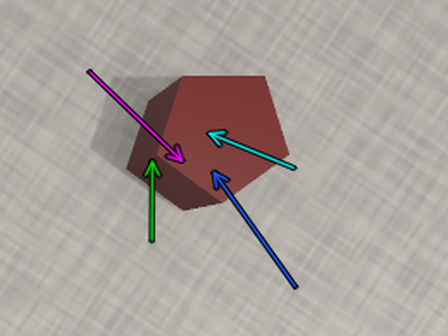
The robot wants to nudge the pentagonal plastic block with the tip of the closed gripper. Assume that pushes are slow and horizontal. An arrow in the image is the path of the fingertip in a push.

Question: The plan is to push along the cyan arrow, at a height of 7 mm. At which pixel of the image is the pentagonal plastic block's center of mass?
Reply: [202, 142]

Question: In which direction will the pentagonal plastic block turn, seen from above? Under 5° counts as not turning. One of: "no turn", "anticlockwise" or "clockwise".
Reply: anticlockwise
